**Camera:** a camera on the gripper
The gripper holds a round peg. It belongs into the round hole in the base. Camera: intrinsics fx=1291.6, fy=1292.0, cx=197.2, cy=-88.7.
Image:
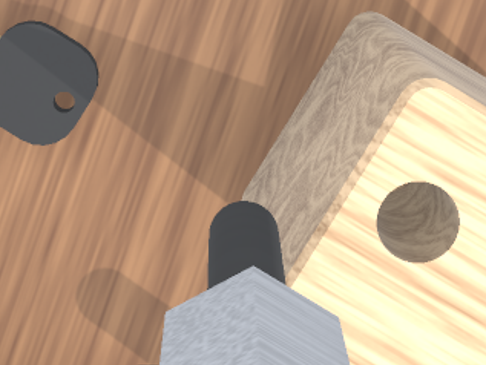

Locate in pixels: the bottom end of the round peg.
(243, 235)
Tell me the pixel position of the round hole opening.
(418, 222)
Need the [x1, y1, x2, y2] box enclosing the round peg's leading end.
[209, 201, 278, 269]
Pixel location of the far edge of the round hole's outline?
(430, 261)
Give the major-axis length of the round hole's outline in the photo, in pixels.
83 px
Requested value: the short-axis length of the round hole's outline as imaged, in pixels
81 px
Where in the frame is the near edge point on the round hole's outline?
(405, 183)
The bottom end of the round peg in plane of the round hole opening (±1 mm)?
yes
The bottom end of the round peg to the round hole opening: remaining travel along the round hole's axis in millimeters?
0.2 mm
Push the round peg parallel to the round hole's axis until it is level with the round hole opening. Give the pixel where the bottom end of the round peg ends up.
(243, 234)
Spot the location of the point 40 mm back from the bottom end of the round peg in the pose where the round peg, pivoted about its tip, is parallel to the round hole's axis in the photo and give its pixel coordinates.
(256, 353)
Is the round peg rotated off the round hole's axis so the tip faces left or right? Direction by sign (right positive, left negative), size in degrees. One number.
1
